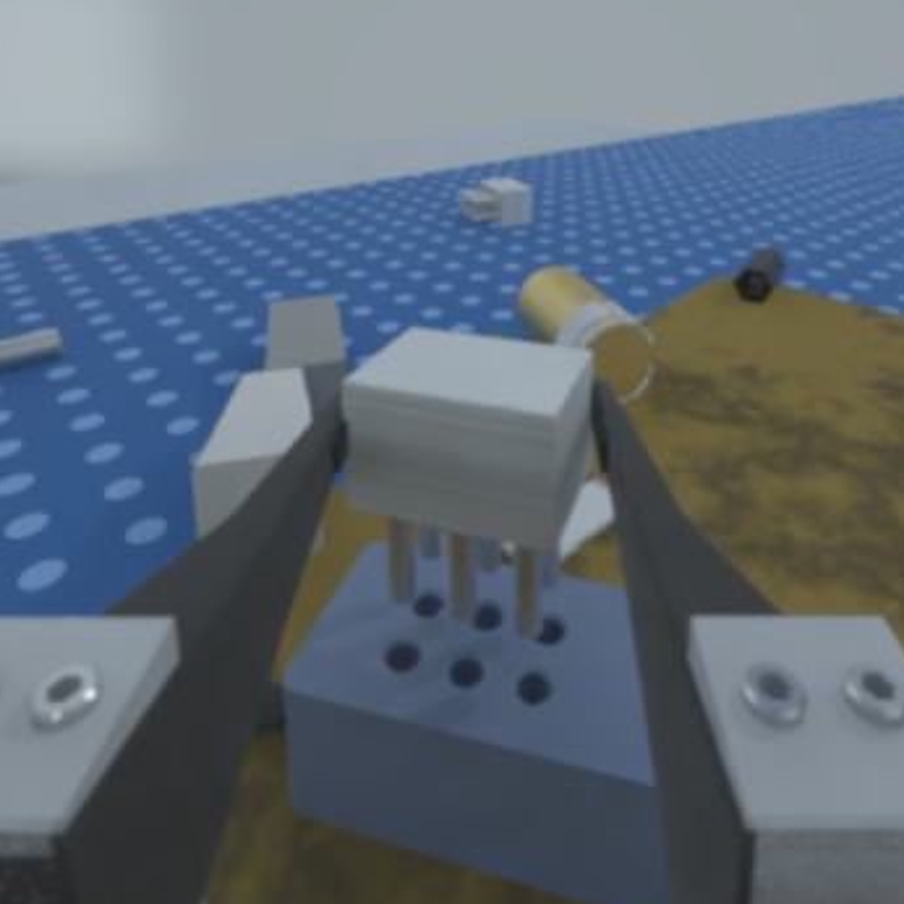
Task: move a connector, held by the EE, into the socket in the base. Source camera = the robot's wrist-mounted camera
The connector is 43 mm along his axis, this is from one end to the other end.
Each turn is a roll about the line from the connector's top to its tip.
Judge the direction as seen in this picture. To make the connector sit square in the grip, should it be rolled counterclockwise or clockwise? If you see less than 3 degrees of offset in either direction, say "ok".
counterclockwise
